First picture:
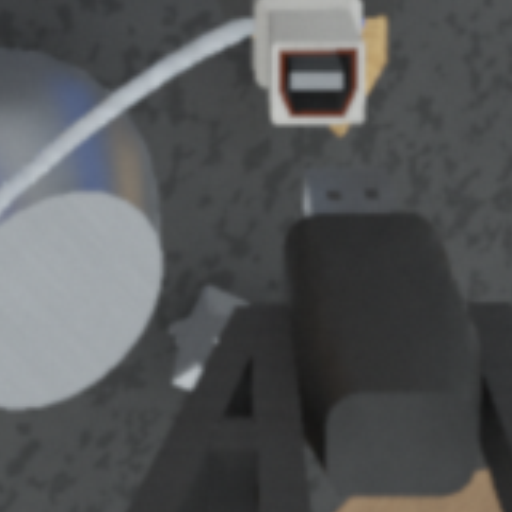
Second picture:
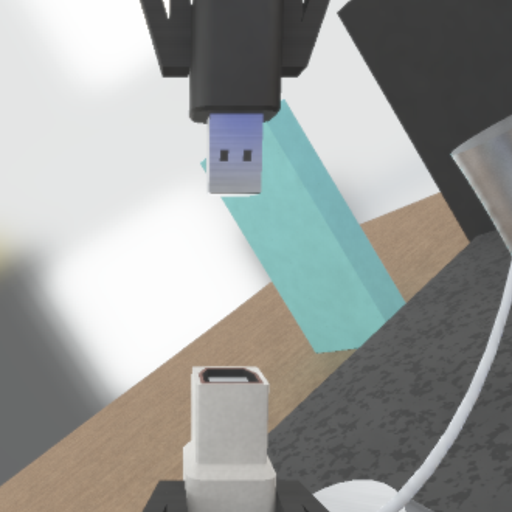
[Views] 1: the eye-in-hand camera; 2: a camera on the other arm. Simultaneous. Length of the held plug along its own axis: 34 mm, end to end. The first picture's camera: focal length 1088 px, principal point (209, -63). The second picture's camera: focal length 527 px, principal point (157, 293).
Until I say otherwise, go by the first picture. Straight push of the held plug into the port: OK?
Yes. It's lined up and straight, so guide it straight in.
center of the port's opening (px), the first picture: (317, 83)
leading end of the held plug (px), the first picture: (345, 200)
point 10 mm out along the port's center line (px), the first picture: (325, 116)
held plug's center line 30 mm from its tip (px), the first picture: (392, 405)
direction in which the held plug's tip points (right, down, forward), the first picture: [0.01, -0.26, 0.97]
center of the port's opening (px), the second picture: (228, 375)
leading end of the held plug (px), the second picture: (231, 195)
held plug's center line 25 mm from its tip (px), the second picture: (234, 29)
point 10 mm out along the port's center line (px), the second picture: (229, 316)
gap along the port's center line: 29.6 mm
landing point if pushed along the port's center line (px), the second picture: (228, 375)
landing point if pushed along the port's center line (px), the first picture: (317, 83)
